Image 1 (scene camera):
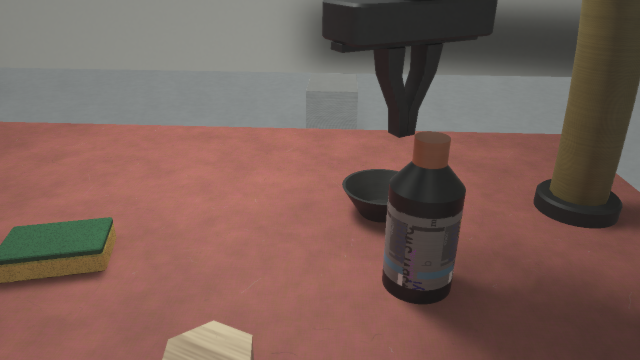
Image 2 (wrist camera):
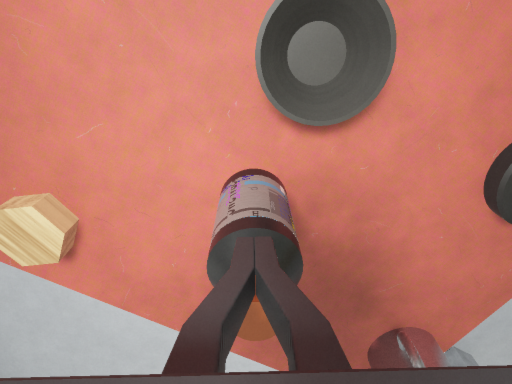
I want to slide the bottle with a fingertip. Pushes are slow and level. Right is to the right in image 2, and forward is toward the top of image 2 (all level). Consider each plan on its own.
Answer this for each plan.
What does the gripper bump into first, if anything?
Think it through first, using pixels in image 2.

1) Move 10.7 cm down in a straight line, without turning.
Path of the gripper's tip: (254, 250) to (252, 170)
Height above the table: 13.1 cm to 2.4 cm
After 3.3 cm, a finger hits the bottle at (258, 228).
Answer: The bottle

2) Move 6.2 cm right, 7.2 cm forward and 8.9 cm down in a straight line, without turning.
Path of the gripper's tip: (254, 250) to (348, 75)
Height above the table: 13.1 cm to 4.2 cm
Nothing is in the way.
Answer: Nothing
